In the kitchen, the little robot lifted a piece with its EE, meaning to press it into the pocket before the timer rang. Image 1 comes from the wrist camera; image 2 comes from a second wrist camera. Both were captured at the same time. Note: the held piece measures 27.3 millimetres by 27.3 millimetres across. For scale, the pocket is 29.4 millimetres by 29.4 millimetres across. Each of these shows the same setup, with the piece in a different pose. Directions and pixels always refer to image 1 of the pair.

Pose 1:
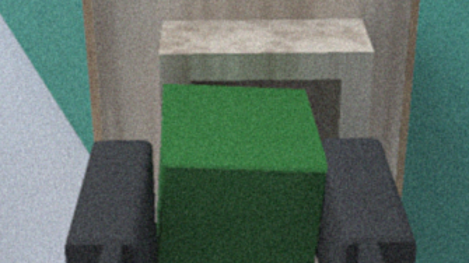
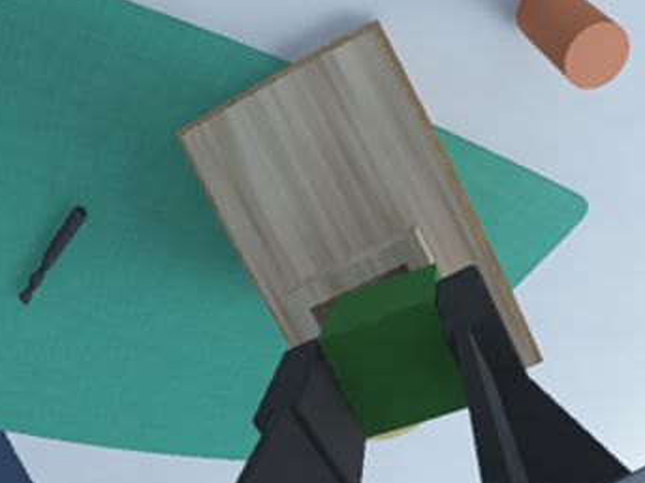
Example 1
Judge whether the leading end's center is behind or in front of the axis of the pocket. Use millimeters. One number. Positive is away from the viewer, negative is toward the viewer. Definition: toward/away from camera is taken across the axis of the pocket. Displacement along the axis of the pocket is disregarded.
-1

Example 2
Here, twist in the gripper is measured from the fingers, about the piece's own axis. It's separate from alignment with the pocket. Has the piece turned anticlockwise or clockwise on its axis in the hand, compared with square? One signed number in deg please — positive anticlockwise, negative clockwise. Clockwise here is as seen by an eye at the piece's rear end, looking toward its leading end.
-4.9

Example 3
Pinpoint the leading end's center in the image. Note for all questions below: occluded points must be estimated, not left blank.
[228, 147]

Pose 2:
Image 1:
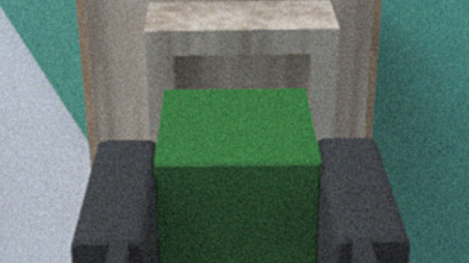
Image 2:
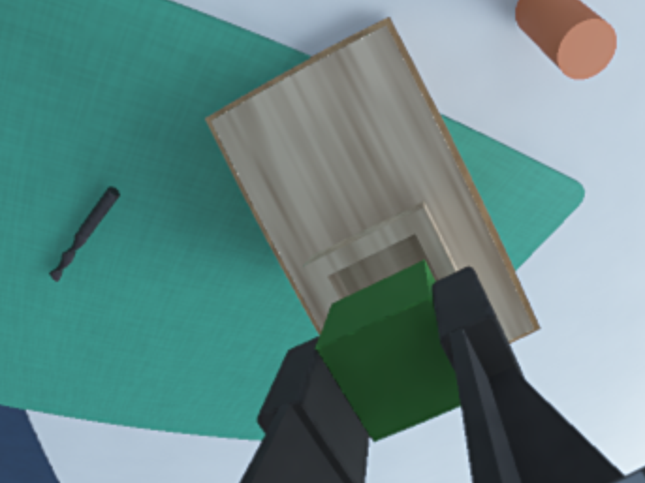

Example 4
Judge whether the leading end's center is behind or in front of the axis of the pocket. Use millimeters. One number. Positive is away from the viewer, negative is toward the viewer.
-3

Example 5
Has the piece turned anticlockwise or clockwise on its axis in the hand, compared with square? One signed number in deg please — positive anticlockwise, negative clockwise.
0.0

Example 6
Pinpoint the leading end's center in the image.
[235, 150]

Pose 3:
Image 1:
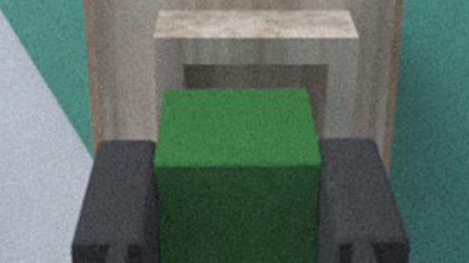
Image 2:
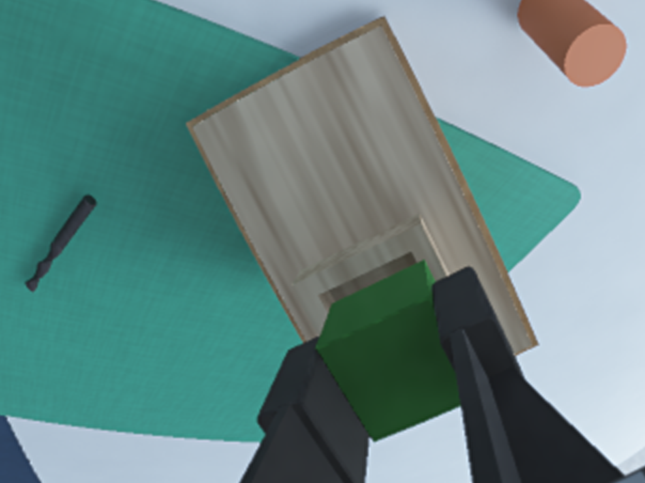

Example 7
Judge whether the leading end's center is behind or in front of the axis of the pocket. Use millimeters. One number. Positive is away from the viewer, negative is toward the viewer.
0

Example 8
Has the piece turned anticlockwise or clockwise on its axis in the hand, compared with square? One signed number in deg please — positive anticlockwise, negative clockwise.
0.0

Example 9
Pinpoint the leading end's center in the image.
[235, 150]

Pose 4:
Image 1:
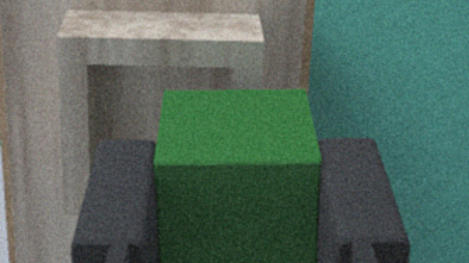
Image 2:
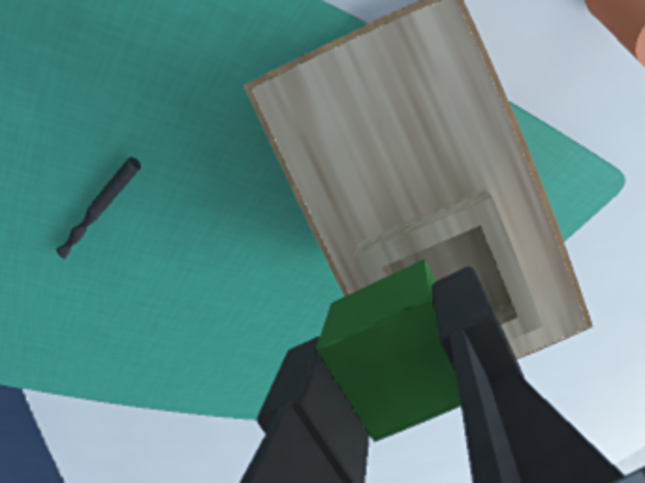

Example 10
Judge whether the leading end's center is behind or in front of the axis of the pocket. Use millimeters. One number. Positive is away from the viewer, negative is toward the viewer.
+1

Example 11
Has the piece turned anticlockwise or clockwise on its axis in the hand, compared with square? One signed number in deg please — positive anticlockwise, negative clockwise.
0.0

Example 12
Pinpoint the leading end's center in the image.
[234, 151]

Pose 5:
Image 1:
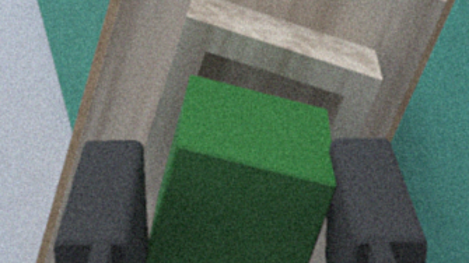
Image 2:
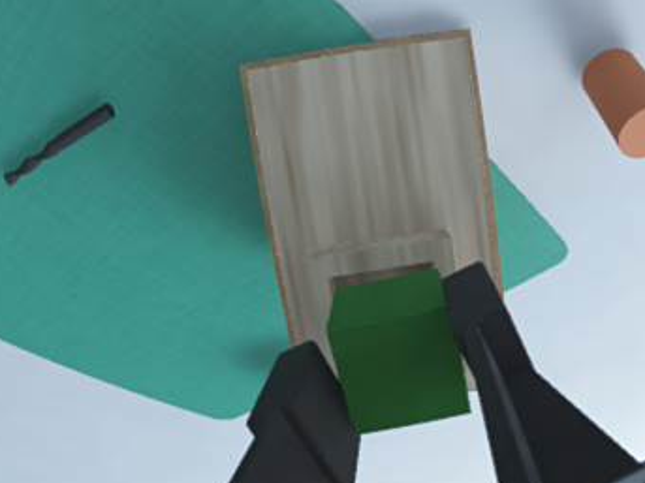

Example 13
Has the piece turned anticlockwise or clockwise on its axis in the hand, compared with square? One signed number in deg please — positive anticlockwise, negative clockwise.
-15.2

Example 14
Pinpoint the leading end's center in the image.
[240, 151]

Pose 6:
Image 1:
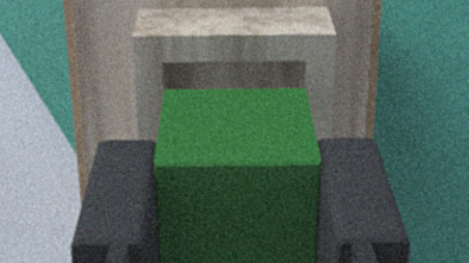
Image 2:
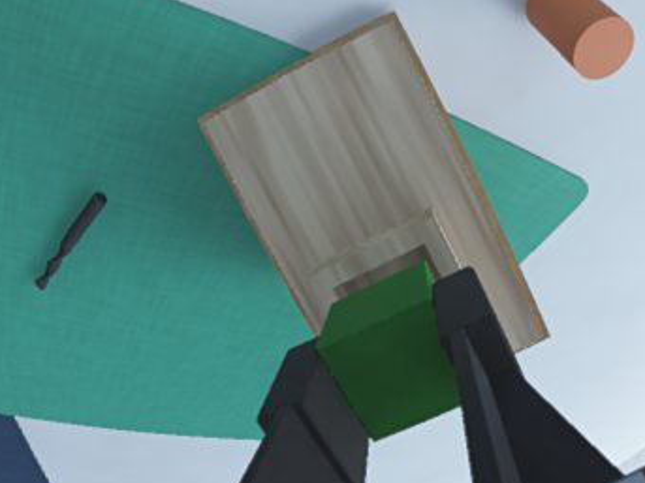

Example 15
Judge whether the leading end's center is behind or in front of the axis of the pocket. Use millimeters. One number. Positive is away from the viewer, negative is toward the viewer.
0

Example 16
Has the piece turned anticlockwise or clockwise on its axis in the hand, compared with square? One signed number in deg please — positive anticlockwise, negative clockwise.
0.0

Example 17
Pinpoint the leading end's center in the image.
[235, 150]
